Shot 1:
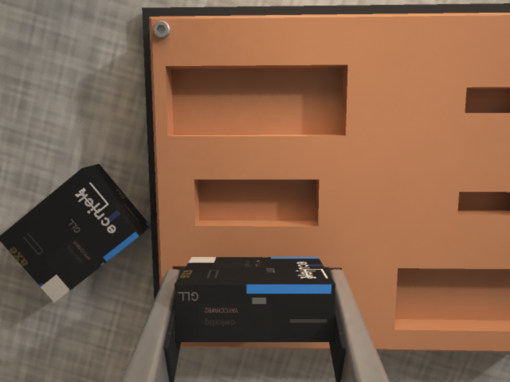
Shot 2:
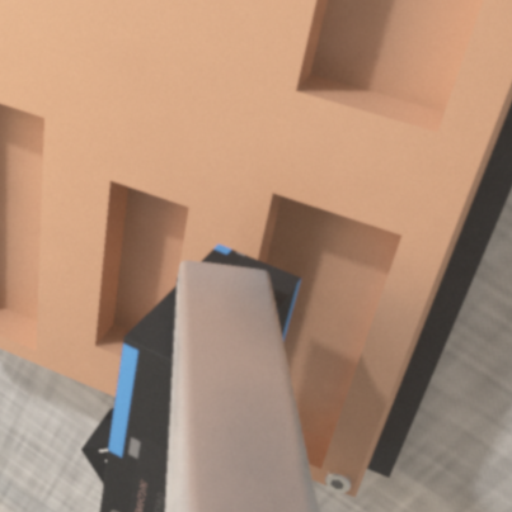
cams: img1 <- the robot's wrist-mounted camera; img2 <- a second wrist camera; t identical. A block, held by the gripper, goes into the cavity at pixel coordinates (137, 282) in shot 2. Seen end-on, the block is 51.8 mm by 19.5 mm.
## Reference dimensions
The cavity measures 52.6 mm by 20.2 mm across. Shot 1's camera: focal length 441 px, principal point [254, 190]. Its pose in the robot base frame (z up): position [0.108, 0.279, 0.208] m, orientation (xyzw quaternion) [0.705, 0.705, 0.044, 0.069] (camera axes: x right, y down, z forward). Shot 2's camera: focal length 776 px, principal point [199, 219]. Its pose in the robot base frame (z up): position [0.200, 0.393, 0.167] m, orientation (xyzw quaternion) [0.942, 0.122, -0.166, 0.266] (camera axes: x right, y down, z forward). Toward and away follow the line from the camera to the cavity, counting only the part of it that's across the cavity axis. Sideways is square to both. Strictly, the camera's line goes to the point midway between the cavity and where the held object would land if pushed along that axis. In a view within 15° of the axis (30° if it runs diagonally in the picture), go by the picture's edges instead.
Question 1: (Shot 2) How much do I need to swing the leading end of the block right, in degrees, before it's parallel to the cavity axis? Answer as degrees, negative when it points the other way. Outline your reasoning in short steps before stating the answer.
Leading end at [237, 352]
30 mm back along its center line: [174, 433]
If it were straight, that would be at [186, 442]
The difference has a component of 14.4 px left
At about 5.08 px/mm, that's 14.4 / 5.08 = 2.8 mm
Its back end leans asin(2.8 / 30) = 5° that way, so its leading end points right
Final answer: -5

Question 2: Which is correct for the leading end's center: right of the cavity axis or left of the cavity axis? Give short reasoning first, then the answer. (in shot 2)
Leading end at [237, 352], cavity at [137, 282]
Gap along the axis ≈ 10.2 mm
Pushed straight in, it lands at [251, 326]
Its miss has a component of 118.5 px right
Scale that way ≈ 4.1 px/mm
Offset = 118.5 / 4.1 = 28.9 mm
Final answer: right

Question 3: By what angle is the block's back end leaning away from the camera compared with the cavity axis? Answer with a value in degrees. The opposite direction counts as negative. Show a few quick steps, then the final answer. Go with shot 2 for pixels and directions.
If it were straight, the block would be seen about 43° from end-on
It's seen about 42° from end-on
Its back end leans 43 - 42 = 1° towards the camera, so its leading end points away from the camera
Final answer: -1

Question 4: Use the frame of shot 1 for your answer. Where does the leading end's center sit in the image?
[255, 280]

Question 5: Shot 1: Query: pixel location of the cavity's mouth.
[256, 203]

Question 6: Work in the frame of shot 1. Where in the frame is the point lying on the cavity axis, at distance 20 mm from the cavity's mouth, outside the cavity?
[254, 212]

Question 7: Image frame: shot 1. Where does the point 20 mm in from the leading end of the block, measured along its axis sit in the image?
[255, 295]

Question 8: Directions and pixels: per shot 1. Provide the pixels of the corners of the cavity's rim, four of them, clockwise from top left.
[194, 179], [319, 179], [318, 226], [195, 225]

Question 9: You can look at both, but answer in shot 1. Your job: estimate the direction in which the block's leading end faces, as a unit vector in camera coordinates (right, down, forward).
[0.00, -0.07, 1.00]

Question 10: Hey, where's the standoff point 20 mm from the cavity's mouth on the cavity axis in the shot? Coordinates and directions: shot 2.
[99, 328]

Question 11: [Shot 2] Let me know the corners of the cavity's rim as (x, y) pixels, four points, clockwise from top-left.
[110, 180], [189, 207], [162, 373], [95, 346]

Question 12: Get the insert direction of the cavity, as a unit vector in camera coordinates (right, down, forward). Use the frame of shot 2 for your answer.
[0.38, -0.46, 0.80]

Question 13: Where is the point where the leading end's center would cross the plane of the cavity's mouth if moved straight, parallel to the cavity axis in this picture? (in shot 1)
[255, 271]

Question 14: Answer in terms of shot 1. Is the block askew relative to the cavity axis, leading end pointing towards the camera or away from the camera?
away

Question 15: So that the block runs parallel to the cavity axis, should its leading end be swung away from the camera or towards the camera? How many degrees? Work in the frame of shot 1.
5 degrees towards
